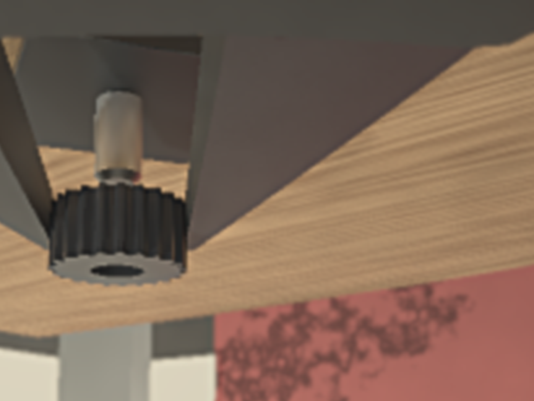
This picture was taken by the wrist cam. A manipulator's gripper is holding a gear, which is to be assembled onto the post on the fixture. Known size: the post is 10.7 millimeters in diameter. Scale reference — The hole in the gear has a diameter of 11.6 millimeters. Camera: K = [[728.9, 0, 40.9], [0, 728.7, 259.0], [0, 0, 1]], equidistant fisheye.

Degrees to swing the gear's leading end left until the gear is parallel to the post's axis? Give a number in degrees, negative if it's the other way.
0
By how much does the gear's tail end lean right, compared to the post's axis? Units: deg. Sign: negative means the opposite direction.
0
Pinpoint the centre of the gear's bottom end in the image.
(118,206)
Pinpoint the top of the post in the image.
(118,184)
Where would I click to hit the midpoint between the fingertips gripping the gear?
(119,228)
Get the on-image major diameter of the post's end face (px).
32 px
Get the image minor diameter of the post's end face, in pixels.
11 px
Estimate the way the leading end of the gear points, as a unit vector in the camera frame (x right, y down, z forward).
[0.05, -0.97, 0.25]
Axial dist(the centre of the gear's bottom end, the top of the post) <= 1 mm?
No
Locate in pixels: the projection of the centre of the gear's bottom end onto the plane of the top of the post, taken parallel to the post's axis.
(118,184)
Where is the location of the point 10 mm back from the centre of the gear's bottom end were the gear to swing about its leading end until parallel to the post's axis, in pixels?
(117,250)
